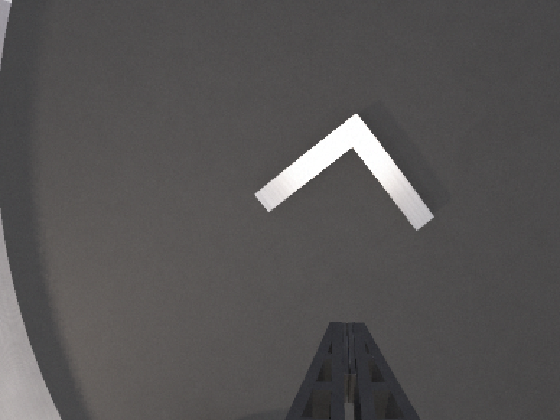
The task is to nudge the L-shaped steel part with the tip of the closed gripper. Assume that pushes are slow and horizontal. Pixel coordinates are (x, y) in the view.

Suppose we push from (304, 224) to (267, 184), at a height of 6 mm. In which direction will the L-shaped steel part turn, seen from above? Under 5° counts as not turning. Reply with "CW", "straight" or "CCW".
CW
